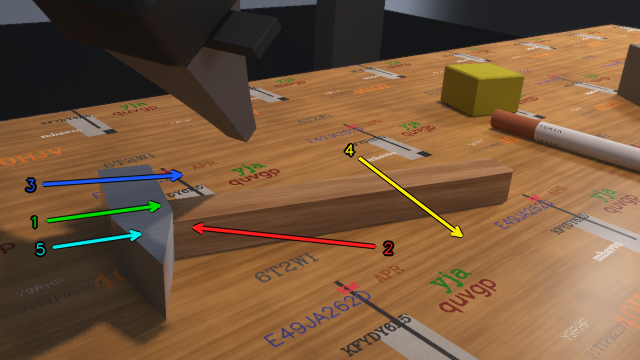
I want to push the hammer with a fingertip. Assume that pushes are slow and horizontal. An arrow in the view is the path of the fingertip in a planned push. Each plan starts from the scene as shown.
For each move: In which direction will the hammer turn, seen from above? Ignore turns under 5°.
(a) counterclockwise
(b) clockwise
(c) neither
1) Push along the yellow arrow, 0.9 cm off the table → b
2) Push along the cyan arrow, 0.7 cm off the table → c
